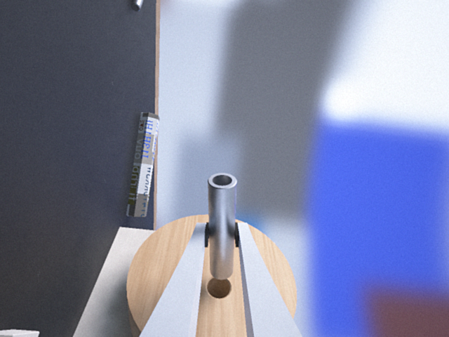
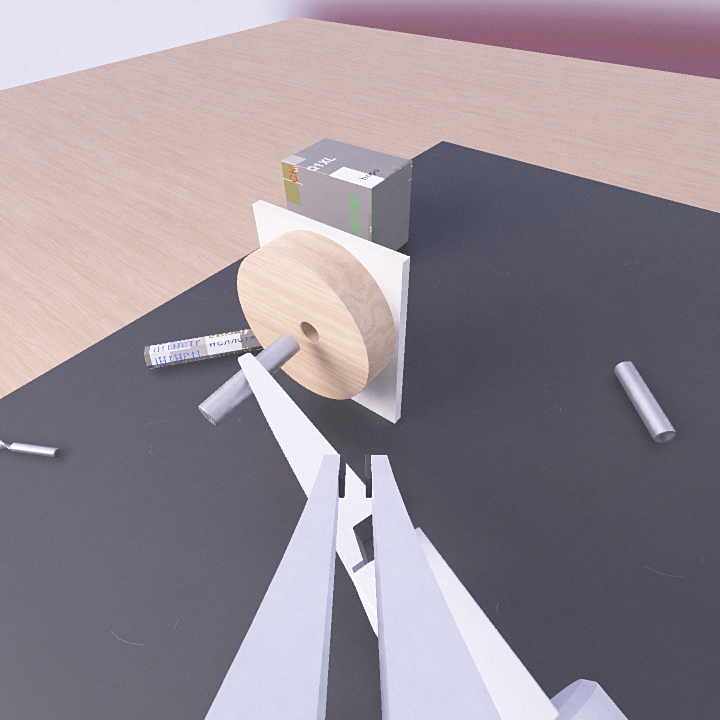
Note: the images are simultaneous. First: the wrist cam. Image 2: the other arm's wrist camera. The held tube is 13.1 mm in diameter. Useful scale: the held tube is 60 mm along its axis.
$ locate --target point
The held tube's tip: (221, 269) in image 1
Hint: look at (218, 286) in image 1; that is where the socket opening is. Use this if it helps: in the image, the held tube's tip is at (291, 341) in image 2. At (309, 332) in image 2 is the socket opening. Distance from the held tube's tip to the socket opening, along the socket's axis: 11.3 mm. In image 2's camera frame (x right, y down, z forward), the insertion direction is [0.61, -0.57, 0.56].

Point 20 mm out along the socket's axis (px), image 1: (223, 264)
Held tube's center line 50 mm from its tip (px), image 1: (222, 197)
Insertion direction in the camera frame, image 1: [-0.14, 0.82, 0.55]
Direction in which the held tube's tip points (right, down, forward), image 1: [-0.01, 0.86, 0.51]
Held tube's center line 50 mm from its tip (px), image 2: (222, 402)
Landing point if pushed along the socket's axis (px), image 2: (305, 330)
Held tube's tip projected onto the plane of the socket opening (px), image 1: (218, 281)
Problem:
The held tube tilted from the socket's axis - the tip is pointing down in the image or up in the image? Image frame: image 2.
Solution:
Up
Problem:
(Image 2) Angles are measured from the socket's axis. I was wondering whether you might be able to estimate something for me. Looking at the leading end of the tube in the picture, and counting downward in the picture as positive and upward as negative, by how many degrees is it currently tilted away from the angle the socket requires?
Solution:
-2.5°
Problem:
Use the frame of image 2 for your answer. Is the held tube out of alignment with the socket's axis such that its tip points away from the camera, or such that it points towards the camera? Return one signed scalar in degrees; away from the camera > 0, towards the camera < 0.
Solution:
-8.0
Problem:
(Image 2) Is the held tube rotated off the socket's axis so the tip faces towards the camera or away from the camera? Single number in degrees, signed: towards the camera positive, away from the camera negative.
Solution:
8.0
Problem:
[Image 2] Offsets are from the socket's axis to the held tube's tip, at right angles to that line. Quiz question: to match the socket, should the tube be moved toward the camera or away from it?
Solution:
Toward it
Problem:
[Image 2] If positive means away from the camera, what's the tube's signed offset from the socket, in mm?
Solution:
+2.0 mm
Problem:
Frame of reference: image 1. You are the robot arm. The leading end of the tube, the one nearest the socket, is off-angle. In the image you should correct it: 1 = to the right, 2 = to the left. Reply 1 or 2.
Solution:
2
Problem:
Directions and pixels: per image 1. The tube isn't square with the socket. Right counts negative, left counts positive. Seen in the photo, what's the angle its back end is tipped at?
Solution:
8.1°
